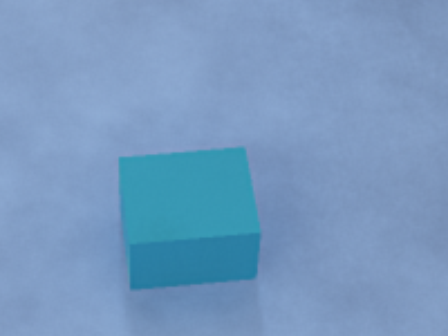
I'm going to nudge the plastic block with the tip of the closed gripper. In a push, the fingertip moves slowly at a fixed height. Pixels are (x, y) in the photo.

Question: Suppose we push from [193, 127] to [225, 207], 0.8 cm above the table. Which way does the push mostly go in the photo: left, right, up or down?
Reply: down

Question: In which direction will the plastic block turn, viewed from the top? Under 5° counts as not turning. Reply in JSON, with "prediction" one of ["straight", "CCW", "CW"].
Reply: {"prediction": "CW"}
